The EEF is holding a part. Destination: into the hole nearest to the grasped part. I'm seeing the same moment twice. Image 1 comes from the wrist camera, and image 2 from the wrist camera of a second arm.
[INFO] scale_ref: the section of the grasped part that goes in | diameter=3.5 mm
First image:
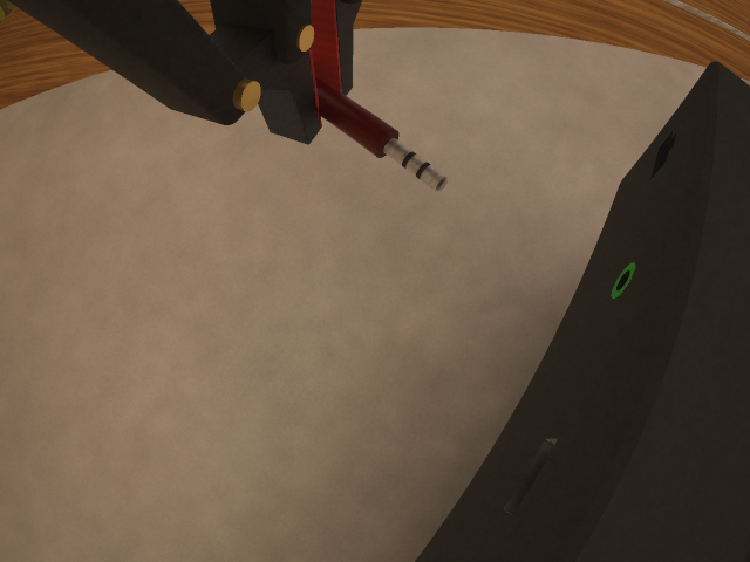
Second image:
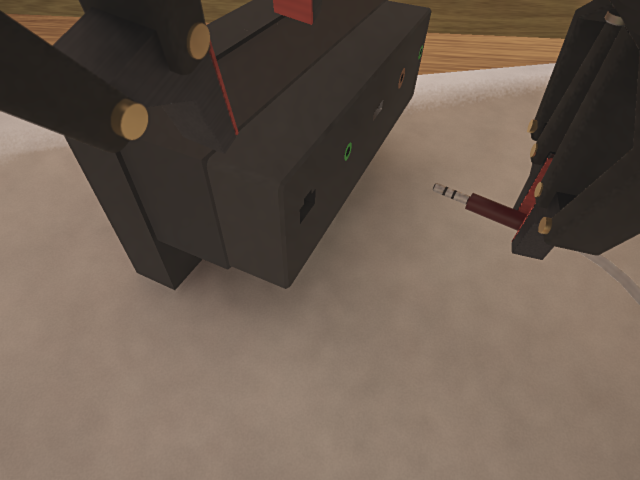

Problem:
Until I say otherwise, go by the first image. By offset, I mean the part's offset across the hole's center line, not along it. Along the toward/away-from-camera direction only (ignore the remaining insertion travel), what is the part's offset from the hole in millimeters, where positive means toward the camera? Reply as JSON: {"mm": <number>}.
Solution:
{"mm": -3.5}

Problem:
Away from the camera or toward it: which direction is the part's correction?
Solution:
Toward the camera.

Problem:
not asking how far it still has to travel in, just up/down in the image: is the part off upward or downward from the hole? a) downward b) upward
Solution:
a

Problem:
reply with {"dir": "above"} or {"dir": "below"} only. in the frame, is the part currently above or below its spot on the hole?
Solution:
{"dir": "below"}

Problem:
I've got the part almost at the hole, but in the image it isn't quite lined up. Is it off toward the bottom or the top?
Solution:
bottom

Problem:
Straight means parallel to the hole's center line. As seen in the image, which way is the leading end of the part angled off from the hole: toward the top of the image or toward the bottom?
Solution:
bottom

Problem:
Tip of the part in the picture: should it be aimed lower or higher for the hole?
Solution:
higher

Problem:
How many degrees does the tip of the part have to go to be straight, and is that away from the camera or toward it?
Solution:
5°, away from the camera

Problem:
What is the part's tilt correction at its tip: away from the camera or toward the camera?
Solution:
The tip needs 5° away from the camera.

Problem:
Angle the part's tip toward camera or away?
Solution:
away
